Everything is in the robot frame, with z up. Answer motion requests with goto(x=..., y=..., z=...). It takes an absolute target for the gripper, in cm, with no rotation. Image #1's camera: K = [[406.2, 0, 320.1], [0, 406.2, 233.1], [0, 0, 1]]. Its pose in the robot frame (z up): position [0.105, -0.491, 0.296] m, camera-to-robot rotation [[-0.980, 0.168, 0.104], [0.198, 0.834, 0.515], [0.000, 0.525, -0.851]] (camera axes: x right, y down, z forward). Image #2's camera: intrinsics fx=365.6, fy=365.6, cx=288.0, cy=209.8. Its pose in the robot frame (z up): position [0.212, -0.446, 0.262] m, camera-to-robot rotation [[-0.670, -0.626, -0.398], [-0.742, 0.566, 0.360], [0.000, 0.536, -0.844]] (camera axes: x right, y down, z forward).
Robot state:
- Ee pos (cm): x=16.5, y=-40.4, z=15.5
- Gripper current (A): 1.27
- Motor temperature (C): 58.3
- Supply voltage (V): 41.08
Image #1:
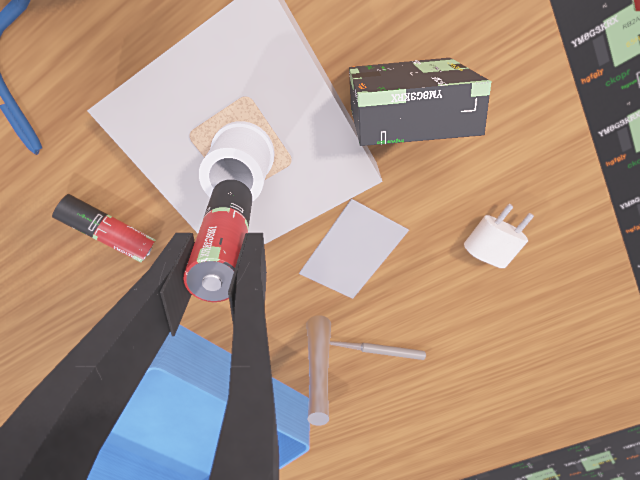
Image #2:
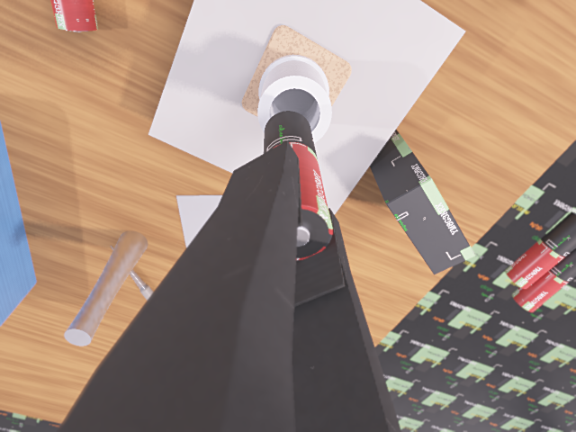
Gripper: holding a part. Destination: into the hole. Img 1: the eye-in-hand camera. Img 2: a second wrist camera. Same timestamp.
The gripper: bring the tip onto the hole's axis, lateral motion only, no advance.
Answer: goto(x=16.6, y=-40.9, z=15.5)
